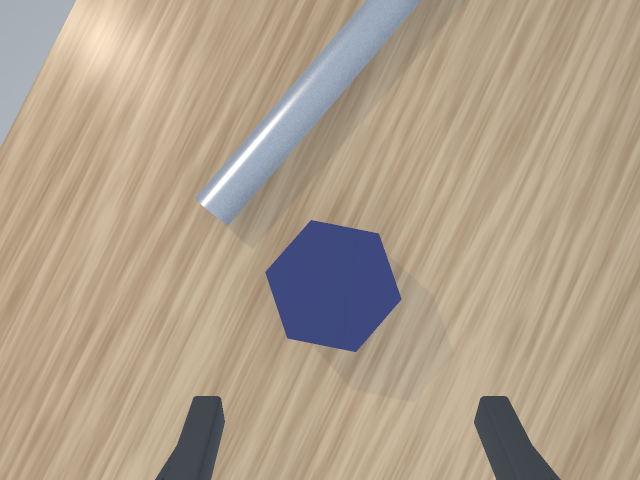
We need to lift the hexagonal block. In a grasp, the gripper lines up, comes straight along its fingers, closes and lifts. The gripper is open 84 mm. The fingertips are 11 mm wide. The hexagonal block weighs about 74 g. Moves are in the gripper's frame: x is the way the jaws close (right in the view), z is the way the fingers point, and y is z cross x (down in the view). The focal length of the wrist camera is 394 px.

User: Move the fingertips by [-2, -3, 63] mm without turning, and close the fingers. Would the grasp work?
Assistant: Yes.

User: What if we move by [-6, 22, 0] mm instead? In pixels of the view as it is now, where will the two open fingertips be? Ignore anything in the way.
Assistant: [214, 451] and [449, 451]

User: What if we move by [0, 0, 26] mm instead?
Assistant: [237, 353] and [453, 353]

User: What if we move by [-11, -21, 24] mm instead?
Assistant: [201, 313] and [434, 313]

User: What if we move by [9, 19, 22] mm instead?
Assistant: [262, 395] and [470, 395]
